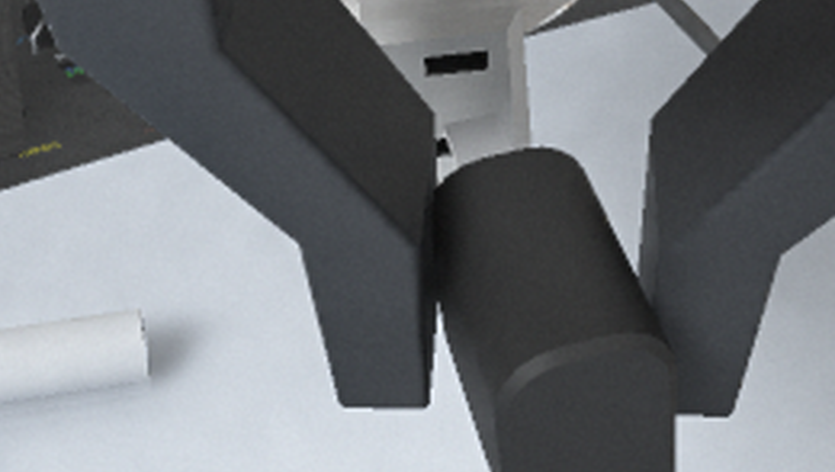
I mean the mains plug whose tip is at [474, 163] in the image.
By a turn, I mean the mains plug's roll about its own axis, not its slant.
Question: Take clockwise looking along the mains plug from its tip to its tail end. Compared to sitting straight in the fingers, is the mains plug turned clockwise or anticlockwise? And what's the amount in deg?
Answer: 5 deg clockwise
